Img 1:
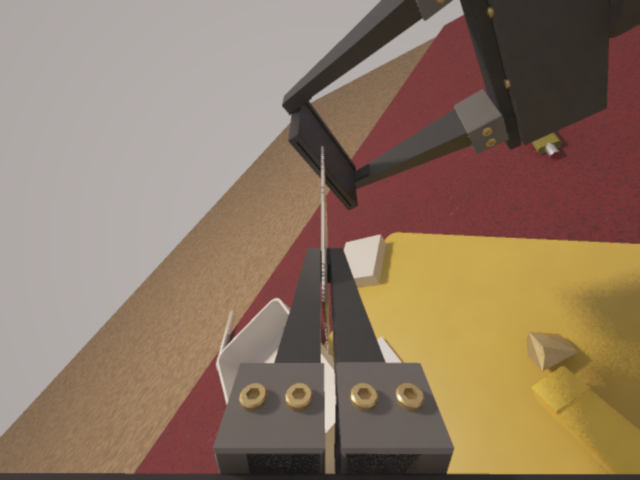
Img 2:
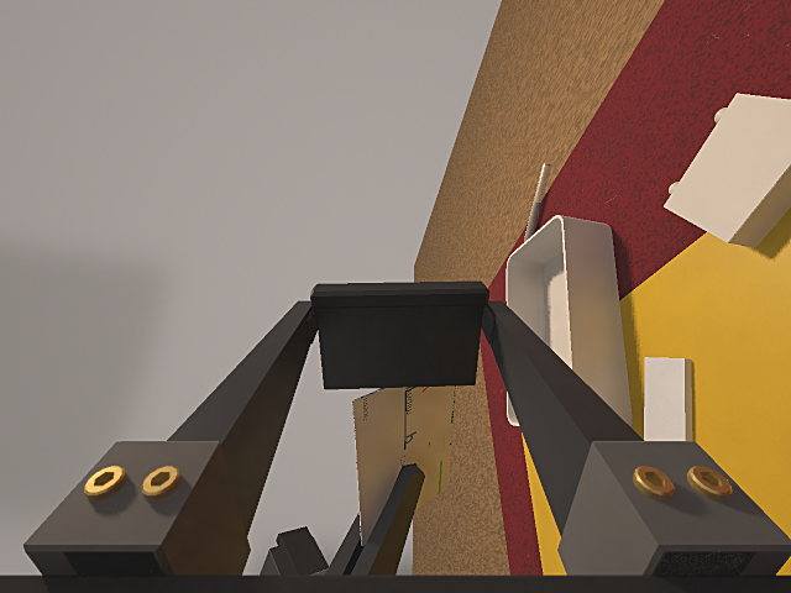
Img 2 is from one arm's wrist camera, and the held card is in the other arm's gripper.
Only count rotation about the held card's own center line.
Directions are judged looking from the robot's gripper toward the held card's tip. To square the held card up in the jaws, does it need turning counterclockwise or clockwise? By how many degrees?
clockwise, 2.9°

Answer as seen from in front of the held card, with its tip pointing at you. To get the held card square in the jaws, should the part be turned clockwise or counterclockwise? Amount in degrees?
counterclockwise, 2.9°

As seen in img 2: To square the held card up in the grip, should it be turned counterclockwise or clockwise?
counterclockwise

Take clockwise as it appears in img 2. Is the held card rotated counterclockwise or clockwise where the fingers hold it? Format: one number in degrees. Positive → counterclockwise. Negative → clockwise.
-2.9
